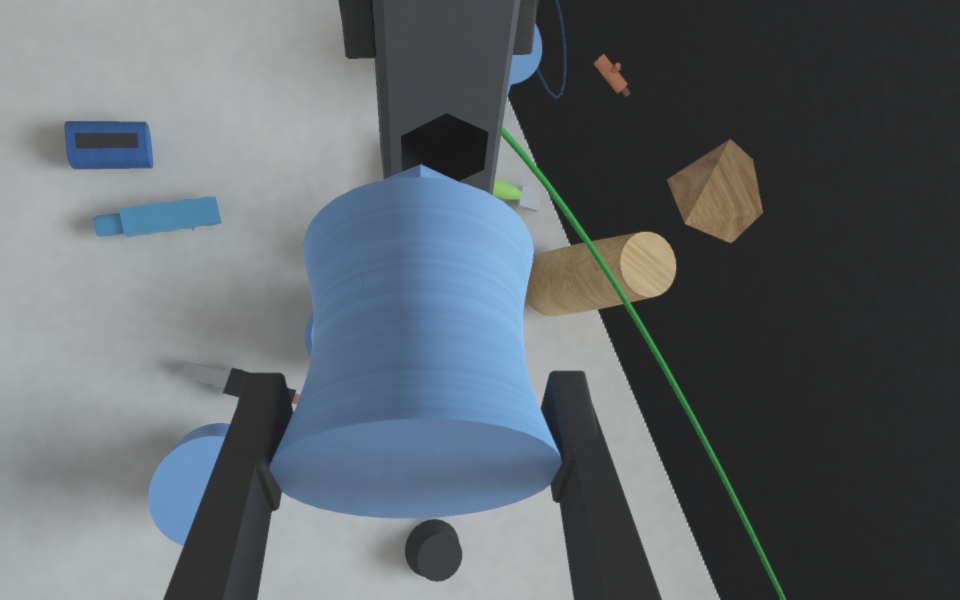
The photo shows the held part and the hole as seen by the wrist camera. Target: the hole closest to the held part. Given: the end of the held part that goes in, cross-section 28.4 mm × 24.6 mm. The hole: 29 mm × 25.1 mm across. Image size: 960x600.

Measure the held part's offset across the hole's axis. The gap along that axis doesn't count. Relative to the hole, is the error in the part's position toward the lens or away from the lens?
Toward the lens
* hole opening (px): [444, 153]

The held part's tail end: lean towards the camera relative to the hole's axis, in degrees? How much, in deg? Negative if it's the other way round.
+1.3
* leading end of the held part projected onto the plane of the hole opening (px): [413, 153]
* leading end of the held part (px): [420, 201]
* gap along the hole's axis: 19.1 mm

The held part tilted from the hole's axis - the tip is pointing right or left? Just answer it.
right

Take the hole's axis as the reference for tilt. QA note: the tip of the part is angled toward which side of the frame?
Right
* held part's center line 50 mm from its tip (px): [419, 362]
